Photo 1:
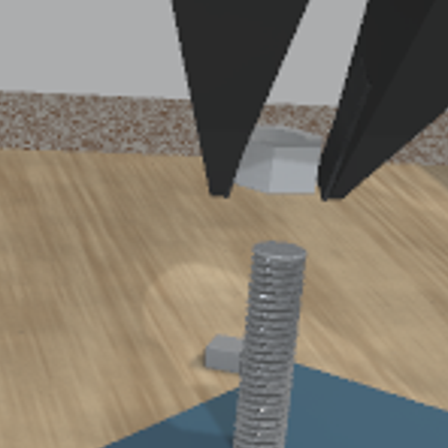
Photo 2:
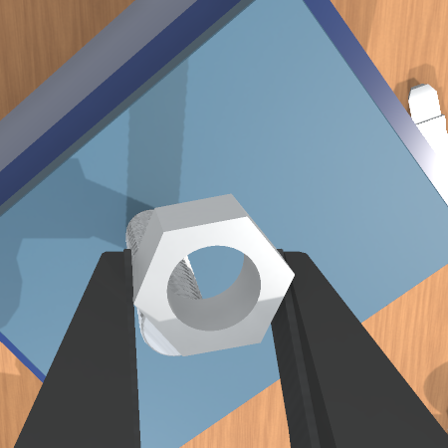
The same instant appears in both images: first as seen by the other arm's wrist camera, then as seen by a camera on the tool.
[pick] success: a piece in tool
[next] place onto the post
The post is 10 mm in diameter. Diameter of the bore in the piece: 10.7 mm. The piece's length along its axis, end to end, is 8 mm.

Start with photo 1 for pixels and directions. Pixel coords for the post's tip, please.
(279, 248)
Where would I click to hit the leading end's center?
(271, 181)
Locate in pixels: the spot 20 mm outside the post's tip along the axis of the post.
(291, 136)
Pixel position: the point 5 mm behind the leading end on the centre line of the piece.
(274, 154)
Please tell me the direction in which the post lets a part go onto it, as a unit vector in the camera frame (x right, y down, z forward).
[-0.09, 0.90, 0.43]
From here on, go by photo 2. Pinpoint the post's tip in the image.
(175, 327)
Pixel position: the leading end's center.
(200, 260)
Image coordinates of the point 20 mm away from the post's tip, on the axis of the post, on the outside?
(195, 405)
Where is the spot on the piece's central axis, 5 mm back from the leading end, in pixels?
(208, 276)
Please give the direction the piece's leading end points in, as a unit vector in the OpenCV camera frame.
[-0.03, -0.40, 0.92]
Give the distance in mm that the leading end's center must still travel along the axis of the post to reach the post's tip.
8.4 mm
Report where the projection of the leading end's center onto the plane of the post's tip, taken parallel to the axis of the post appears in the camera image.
(191, 237)
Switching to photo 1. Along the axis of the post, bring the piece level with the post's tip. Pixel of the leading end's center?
(266, 226)
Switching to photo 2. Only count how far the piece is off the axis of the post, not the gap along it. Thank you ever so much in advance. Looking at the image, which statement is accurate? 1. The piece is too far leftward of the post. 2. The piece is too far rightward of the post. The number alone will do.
2
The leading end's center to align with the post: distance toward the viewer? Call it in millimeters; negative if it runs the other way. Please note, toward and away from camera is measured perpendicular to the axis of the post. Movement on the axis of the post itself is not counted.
-12.4
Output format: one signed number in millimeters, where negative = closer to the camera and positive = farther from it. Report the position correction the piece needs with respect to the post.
12.4
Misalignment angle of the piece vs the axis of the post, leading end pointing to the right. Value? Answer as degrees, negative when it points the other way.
-1
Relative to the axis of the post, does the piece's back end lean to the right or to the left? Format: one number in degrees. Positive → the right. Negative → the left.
1
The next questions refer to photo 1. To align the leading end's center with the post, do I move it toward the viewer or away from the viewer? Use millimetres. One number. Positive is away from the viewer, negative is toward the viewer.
-13.4
